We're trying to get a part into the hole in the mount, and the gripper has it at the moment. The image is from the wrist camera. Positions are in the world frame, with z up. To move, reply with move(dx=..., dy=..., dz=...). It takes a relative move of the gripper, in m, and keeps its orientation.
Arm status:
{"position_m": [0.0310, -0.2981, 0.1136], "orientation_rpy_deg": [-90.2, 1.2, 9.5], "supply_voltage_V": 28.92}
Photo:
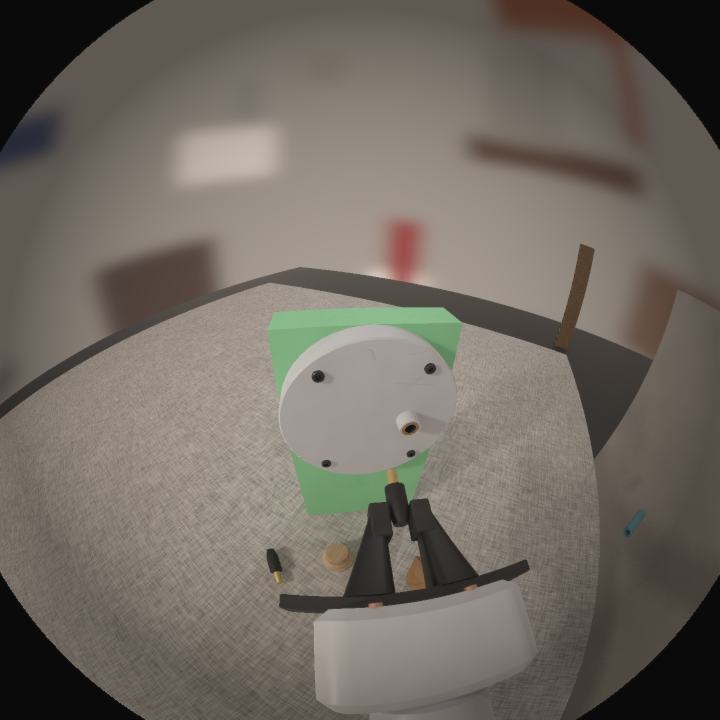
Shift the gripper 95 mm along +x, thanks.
move(dx=0.0950, dy=0.0000, dz=0.0000)
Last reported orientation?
[-90.2, 1.2, 9.5]
